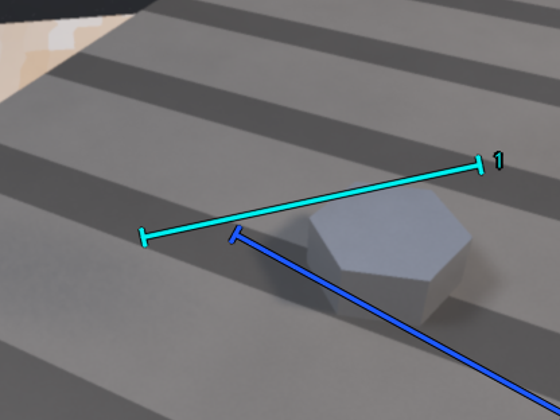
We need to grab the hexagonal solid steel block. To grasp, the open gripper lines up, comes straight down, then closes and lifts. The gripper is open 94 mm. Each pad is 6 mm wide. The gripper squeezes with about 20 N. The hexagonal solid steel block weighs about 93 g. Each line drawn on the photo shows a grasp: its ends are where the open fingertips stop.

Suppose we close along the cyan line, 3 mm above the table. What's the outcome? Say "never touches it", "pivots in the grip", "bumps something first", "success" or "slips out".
never touches it
